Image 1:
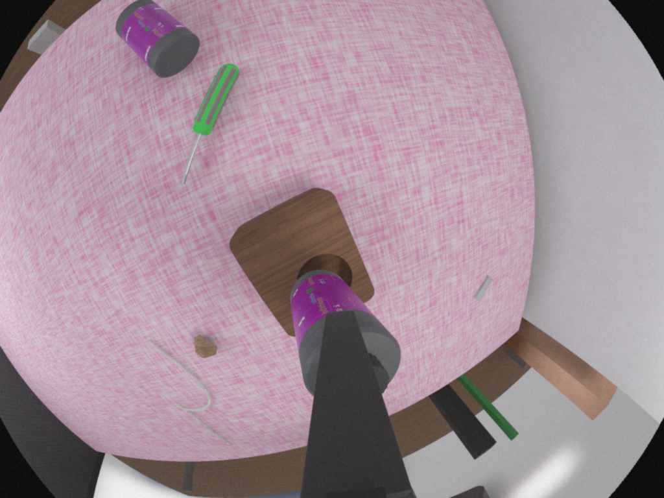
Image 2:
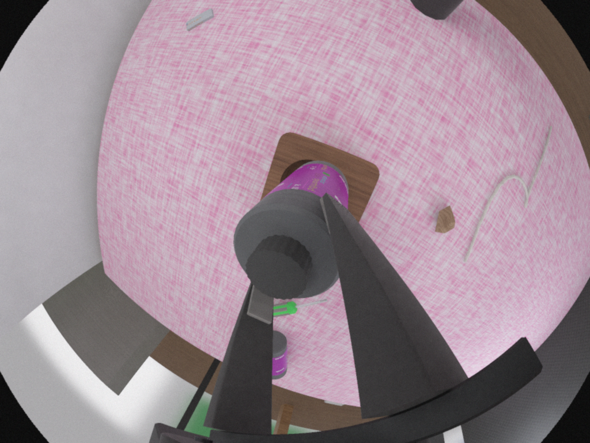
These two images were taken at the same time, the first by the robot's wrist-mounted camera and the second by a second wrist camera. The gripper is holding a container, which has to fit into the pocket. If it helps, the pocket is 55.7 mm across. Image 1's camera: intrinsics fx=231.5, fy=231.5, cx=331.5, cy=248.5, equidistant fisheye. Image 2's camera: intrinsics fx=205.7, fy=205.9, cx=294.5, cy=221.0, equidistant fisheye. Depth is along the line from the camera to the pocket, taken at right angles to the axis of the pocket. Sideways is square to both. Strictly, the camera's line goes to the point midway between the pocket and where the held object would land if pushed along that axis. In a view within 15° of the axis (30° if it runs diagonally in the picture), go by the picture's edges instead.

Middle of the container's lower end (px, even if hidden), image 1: (319,296)
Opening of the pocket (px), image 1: (325,280)
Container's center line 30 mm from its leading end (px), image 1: (325,310)
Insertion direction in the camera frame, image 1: [-0.24, -0.30, 0.92]
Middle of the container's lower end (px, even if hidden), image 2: (319,189)
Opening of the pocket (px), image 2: (306,187)
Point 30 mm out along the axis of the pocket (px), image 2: (302,193)
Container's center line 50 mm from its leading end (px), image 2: (308,209)
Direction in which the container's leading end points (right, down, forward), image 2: [0.25, -0.43, 0.87]
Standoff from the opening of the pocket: 12.7 mm
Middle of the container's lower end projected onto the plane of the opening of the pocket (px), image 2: (319,186)
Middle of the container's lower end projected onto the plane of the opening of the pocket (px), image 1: (316,290)

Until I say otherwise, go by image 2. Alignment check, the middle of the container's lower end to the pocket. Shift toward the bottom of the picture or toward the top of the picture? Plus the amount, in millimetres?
Down, 1.2 mm

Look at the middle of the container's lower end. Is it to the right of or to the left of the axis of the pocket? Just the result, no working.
Right

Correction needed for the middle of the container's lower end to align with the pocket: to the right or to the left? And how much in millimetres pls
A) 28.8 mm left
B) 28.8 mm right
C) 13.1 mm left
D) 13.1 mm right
C

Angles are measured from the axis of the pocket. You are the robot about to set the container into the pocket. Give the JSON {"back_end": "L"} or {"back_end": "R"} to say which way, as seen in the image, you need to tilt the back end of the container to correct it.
{"back_end": "R"}

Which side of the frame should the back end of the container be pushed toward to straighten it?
Right

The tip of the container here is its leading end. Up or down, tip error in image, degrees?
Up 6°

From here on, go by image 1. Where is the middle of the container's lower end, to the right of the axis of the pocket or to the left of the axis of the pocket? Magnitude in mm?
Left, 11.6 mm

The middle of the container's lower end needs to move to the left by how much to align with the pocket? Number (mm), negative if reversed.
-11.6
